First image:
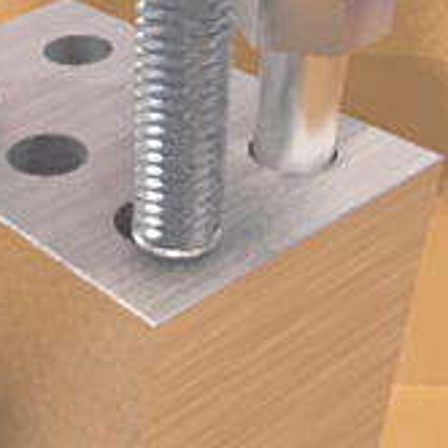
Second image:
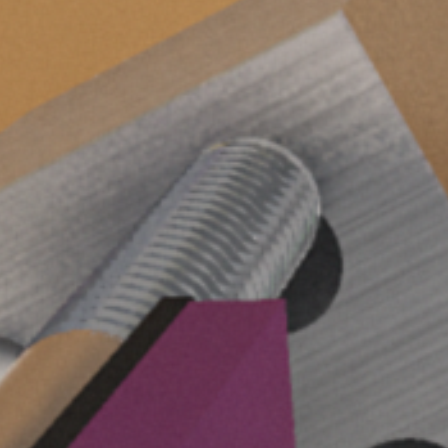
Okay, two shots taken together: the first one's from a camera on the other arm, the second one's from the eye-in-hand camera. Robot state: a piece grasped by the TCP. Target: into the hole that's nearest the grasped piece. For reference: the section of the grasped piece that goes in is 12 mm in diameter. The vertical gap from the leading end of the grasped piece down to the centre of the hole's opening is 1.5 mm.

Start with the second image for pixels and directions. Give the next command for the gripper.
Move the piece 0.5 mm right and 5.7 mm down in the image. Then push it straight in.
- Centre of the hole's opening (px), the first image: (159, 220)
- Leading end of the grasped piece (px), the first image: (175, 234)
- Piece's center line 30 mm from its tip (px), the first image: (185, 26)
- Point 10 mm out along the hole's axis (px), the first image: (162, 160)
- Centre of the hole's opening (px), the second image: (265, 263)
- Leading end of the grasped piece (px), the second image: (251, 203)
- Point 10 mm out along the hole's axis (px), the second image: (234, 304)
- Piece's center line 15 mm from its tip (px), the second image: (201, 269)
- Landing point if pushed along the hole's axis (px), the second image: (256, 197)
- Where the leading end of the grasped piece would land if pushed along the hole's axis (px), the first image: (175, 243)
